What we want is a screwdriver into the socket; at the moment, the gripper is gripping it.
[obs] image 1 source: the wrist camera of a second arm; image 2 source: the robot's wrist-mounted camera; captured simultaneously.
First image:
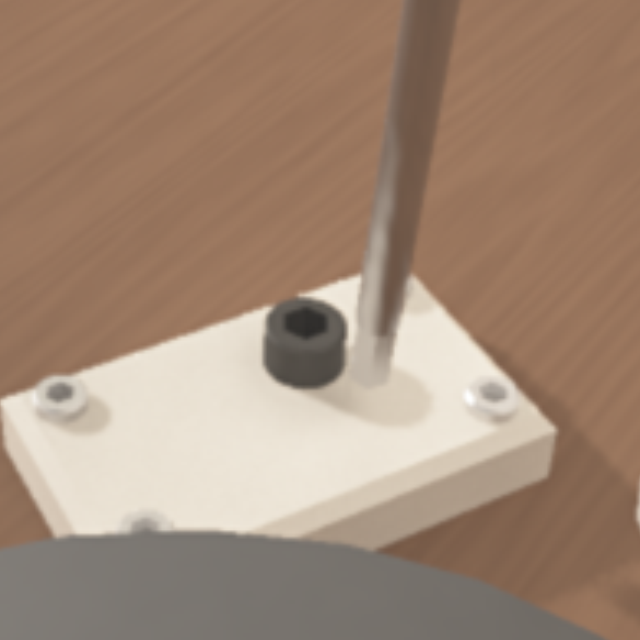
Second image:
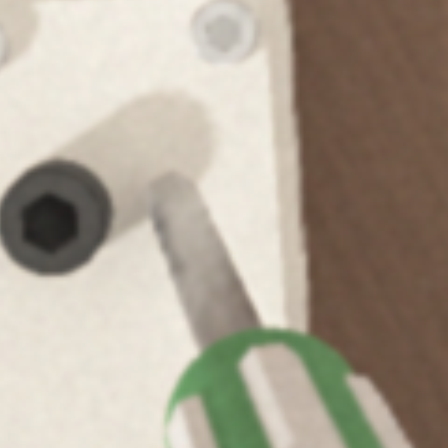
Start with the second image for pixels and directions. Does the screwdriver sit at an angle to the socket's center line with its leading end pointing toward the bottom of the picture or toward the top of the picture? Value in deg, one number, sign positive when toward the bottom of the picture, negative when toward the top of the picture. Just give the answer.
-3
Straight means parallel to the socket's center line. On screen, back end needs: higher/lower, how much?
Higher, 3°
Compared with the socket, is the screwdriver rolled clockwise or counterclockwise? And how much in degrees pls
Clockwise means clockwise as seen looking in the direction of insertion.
5° clockwise
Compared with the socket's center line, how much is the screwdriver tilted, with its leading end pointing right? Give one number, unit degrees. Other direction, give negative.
-10
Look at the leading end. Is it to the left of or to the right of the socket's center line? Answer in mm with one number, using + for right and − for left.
10.9
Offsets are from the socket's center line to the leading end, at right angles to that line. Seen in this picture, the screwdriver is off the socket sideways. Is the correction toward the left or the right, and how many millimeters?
Toward the left, 10.9 mm
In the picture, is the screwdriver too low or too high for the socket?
It's too high in the picture.
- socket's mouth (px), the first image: (305, 322)
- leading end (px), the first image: (369, 373)
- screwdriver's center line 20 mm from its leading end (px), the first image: (388, 258)
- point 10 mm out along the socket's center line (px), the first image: (309, 257)
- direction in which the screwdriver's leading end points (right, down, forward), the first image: [-0.04, 0.67, 0.74]
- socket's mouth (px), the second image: (49, 223)
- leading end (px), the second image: (171, 196)
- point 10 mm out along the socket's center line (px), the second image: (34, 241)
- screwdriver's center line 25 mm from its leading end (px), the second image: (196, 255)
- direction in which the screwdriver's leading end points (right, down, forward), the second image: [-0.17, -0.18, 0.97]
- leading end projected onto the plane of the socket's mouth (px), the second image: (172, 195)
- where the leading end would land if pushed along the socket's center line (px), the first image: (368, 376)
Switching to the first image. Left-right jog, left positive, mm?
7.6 mm
